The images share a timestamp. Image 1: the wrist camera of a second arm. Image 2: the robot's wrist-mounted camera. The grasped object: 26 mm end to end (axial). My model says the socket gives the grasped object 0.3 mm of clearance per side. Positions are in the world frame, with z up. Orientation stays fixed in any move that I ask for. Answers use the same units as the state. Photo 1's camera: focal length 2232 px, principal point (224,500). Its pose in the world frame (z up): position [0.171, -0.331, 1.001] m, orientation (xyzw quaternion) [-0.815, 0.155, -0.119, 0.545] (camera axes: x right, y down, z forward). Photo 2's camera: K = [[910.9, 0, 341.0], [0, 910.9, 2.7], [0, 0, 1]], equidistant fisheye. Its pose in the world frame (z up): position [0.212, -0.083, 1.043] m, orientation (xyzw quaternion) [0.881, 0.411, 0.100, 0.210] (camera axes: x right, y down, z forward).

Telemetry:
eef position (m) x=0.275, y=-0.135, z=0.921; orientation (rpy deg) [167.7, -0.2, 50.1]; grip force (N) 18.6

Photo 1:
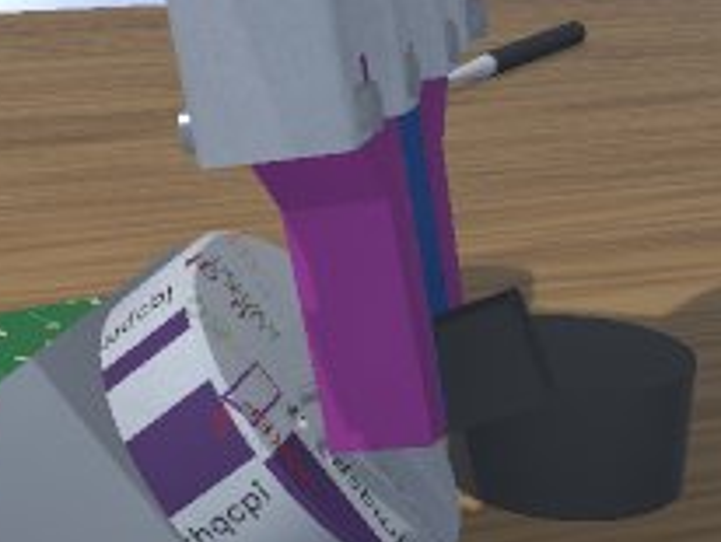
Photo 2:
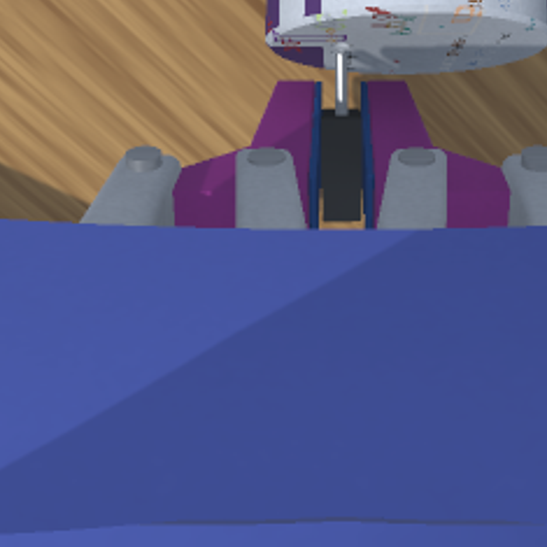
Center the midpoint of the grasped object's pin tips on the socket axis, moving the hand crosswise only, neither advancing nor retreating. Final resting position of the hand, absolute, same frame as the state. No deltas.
x=0.276, y=-0.136, z=0.920
